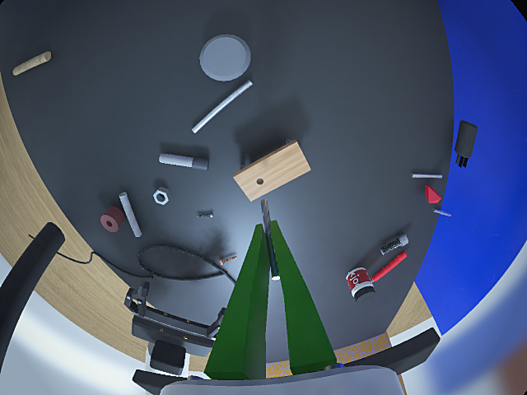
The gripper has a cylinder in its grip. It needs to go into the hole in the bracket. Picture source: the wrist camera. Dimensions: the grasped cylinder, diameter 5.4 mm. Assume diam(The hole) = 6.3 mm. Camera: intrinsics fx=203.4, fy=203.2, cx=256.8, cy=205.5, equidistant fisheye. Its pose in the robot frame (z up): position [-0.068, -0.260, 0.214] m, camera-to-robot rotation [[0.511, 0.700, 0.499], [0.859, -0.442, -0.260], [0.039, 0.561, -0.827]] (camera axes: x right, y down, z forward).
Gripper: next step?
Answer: Swing the cylinder's back end 11.7° toward the viewer, pivoting on its tip. Move the cylinder 1.2 mm to the left and 8.1 mm toward the viewer. Then guide it straight in.

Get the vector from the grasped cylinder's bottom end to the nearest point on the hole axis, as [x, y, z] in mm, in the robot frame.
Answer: [-7.9, 2.3, 0.0]

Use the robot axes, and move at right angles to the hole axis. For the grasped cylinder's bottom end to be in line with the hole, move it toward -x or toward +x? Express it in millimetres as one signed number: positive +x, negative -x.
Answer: -7.9

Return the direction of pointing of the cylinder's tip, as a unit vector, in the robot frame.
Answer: [-0.20, 0.05, -0.98]

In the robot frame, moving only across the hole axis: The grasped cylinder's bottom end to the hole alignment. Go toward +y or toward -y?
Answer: +y

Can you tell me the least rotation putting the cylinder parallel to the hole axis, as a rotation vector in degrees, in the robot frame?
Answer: [-3, -11, 0]

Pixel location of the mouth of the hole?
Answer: [260, 181]

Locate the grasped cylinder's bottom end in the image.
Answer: [263, 201]

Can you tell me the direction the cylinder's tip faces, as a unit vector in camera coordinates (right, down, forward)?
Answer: [-0.09, -0.71, 0.70]

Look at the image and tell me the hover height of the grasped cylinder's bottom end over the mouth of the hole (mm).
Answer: 19.3

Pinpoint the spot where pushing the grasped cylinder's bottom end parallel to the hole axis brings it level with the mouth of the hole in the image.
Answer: [262, 189]

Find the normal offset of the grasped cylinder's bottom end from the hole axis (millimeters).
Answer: 8.2
